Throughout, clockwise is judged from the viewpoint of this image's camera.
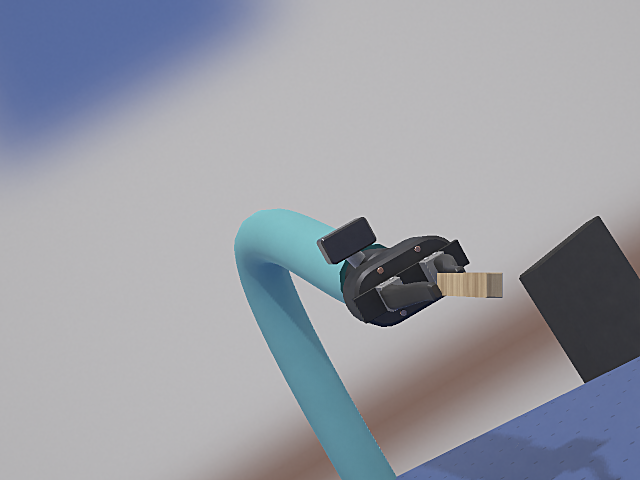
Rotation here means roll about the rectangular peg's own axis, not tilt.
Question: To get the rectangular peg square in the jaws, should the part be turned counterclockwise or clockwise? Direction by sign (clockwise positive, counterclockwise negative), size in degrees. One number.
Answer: -30
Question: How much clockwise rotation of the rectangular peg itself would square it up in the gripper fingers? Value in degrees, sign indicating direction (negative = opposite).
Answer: -30
